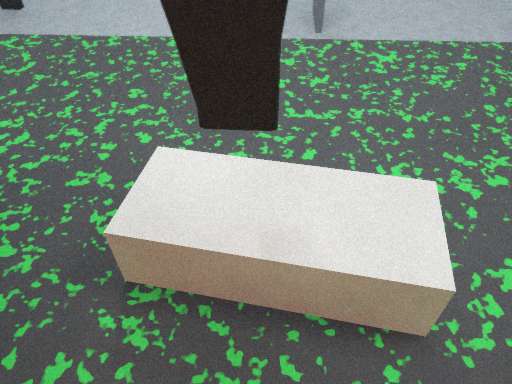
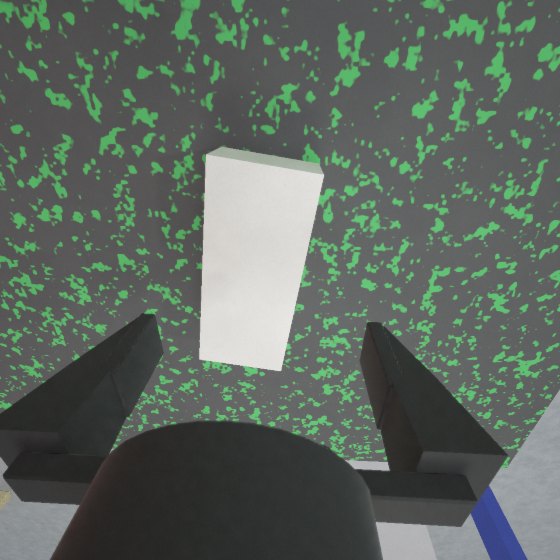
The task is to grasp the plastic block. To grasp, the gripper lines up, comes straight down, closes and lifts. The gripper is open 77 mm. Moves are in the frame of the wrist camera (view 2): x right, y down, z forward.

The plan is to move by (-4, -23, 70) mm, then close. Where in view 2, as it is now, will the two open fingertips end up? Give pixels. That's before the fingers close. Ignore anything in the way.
(199, 275) and (325, 280)

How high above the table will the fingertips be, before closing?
22 mm

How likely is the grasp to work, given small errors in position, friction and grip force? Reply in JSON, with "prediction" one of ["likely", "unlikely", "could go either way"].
{"prediction": "likely"}
